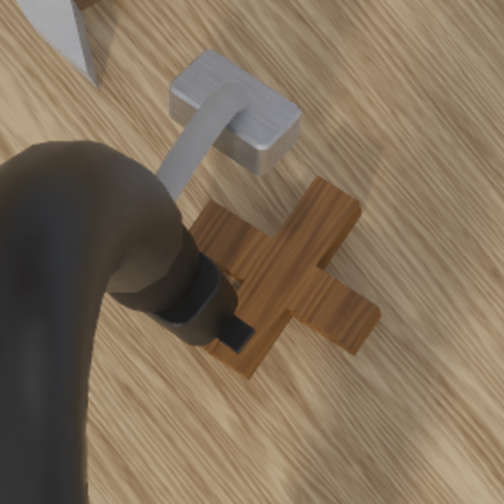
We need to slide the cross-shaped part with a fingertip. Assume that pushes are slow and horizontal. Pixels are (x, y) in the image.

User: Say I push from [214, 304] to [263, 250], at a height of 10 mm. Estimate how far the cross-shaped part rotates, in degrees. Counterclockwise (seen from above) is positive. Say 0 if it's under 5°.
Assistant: -20
